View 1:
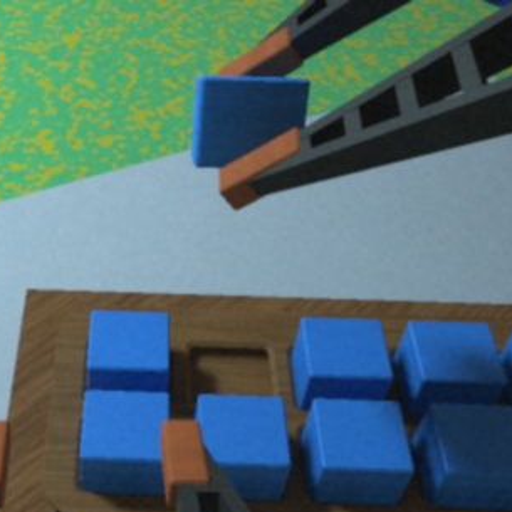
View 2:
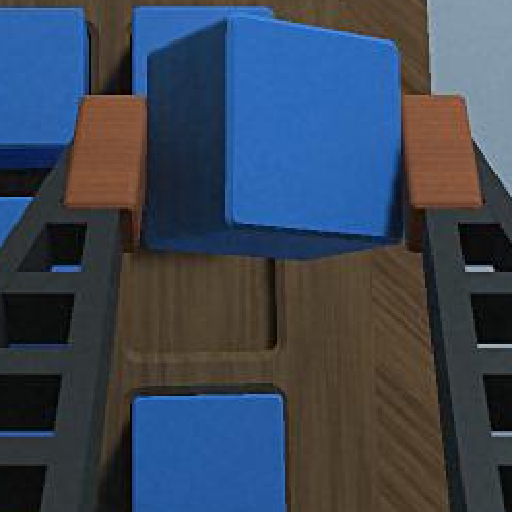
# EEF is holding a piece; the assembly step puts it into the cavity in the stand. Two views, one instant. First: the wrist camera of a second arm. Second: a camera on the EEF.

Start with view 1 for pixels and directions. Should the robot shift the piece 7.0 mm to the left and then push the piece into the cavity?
No. That move goes the wrong way. Tilt the piece's top 4 degrees to the right and 29 degrees nearer to the camera, pivoting on its lower end. Shift the piece 7.0 mm to the right. Then guide it straight in.

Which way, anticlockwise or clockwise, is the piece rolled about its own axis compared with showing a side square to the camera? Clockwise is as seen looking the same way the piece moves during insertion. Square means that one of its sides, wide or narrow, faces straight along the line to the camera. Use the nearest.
anticlockwise

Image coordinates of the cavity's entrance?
(231, 374)

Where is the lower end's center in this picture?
(242, 163)

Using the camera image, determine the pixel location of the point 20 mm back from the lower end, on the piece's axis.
(250, 79)

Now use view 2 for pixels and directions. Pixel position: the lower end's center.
(228, 157)

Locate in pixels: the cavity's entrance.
(203, 277)

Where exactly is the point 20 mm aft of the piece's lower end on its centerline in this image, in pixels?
(317, 129)

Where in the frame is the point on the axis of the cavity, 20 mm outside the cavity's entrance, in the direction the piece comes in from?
(206, 265)

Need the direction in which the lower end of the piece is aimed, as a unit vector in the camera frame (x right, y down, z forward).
[-0.55, 0.21, 0.81]

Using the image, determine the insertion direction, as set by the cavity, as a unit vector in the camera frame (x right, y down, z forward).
[-0.08, 0.25, 0.97]

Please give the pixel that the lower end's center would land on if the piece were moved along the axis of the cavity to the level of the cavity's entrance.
(207, 239)

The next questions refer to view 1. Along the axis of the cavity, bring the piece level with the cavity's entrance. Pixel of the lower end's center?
(210, 371)
